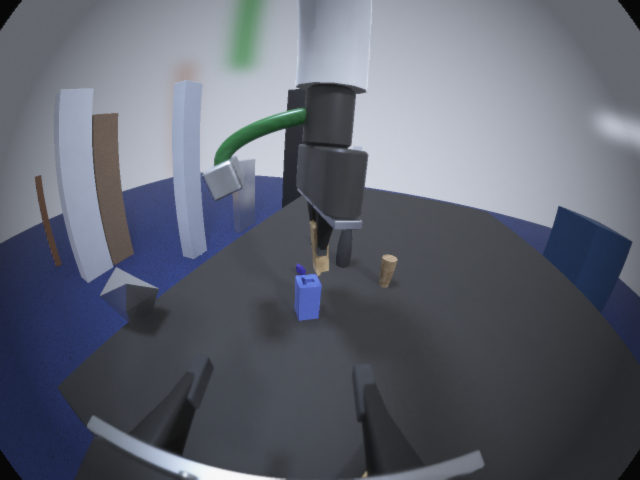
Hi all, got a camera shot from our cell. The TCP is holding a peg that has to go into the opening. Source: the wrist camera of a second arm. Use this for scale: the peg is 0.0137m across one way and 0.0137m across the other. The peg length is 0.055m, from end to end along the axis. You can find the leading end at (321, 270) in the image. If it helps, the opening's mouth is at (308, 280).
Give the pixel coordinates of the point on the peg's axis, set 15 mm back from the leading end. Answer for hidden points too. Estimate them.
(321, 258)
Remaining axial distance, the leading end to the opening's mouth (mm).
22 mm
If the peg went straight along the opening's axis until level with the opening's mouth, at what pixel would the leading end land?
(320, 288)
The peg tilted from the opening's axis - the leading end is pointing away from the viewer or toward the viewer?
away
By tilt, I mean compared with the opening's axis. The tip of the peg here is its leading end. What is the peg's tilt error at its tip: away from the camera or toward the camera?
The tip is off by 10° away from the camera.
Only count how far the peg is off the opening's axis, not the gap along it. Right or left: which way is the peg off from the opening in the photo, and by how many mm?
Right, 13 mm
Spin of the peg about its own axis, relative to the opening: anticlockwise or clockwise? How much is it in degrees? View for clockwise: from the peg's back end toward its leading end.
Hard to tell from this view: probably between 5 deg clockwise and 30 deg anticlockwise. A closer look or another angle would help.
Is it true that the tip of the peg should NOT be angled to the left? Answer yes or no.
no
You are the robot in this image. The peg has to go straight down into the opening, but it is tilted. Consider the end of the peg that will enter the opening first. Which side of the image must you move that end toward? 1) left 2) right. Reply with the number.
1
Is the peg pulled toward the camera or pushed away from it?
pulled
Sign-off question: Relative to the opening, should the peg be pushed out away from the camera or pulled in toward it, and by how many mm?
Out away from the camera, 13 mm
